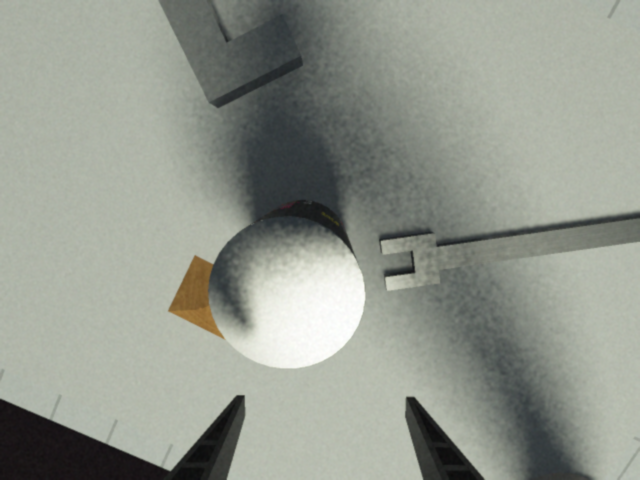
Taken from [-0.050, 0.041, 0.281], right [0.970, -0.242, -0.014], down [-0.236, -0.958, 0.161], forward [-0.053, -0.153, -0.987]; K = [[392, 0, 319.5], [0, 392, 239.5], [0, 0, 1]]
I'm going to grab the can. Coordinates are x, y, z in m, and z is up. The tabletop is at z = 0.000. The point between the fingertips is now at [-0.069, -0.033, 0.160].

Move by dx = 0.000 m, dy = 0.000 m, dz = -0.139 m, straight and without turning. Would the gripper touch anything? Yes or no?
Yes

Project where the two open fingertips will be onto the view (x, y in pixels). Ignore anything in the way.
[286, 288] and [364, 288]

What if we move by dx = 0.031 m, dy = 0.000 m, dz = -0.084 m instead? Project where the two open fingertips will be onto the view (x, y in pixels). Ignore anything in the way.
[331, 303] and [430, 304]

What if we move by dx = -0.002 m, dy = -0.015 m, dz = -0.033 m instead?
[265, 392] and [392, 393]

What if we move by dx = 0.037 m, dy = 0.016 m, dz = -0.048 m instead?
[335, 294] and [456, 294]

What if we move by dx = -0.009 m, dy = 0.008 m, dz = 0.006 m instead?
[206, 399] and [375, 400]

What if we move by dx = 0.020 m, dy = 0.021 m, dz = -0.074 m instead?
[301, 277] and [406, 277]
